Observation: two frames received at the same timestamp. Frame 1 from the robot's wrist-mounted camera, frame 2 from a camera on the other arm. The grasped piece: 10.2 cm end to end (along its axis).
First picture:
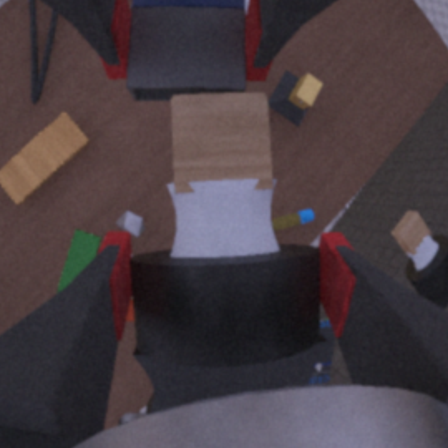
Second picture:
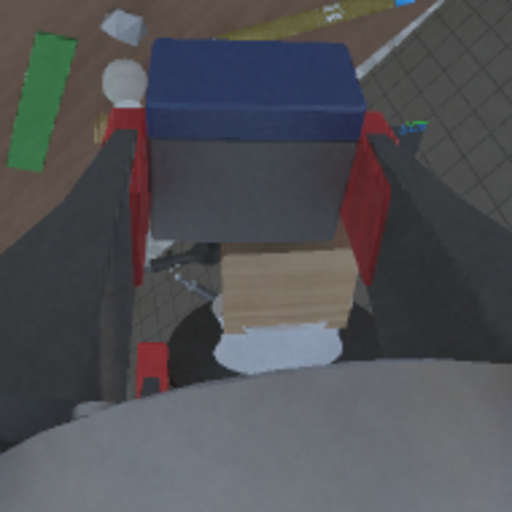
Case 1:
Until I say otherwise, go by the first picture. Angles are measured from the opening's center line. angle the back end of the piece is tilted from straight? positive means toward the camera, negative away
+2°

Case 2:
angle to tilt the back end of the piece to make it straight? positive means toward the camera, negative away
-2°

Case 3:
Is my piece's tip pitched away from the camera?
Yes.

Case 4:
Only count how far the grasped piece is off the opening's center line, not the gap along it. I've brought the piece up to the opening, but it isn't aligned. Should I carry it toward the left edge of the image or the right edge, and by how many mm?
The left edge, 9.9 mm

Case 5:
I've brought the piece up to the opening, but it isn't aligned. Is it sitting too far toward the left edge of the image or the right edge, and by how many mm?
The right edge, 9.9 mm

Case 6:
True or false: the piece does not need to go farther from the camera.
False

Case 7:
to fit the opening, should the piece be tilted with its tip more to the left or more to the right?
right

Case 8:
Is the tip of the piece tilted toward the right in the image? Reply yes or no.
no
